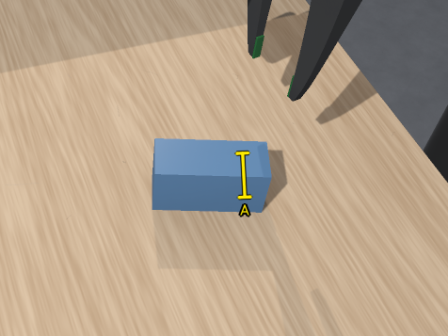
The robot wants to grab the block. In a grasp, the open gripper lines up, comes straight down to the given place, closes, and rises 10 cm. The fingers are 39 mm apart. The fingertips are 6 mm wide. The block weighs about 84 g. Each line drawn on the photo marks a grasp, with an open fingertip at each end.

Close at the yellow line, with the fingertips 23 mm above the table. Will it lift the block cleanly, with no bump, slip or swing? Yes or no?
Yes
